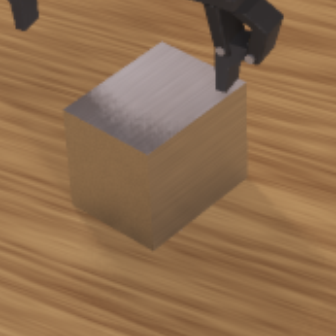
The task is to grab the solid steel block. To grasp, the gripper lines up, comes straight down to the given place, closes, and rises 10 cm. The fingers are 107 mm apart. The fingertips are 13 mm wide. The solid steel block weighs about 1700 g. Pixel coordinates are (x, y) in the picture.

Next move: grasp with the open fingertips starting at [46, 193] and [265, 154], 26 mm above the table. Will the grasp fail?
Yes.
